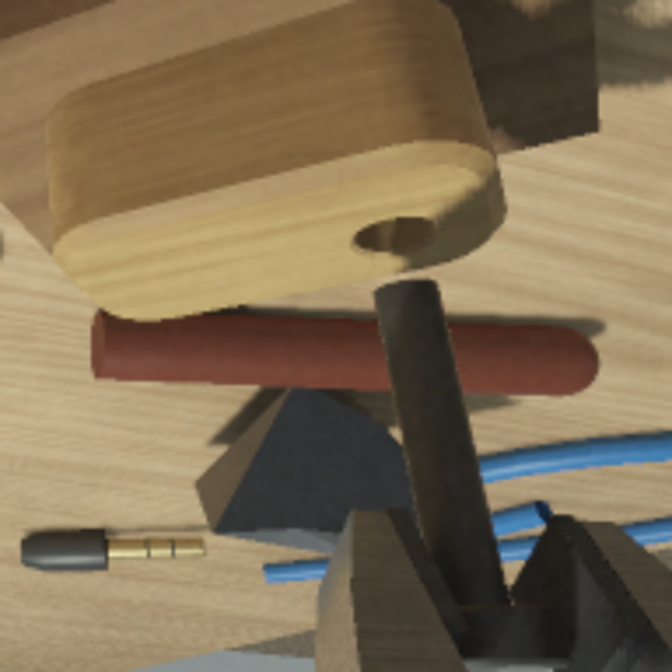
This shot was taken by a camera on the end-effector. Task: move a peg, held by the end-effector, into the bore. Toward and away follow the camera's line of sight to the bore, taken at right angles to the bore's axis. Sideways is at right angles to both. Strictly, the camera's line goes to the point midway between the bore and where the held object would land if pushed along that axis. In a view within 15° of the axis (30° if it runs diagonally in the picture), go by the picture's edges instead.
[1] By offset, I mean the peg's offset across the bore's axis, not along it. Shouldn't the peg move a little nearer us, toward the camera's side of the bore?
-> Yes
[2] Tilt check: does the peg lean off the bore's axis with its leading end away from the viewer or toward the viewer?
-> toward
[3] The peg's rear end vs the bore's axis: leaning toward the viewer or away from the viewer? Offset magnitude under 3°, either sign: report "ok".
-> away
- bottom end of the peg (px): (405, 289)
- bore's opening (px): (395, 237)
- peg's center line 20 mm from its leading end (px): (444, 474)
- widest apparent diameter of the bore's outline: 83 px
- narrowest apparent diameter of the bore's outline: 34 px
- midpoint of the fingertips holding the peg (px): (456, 548)
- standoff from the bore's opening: 6 mm
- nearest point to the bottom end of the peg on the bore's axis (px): (405, 284)
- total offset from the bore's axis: 1 mm
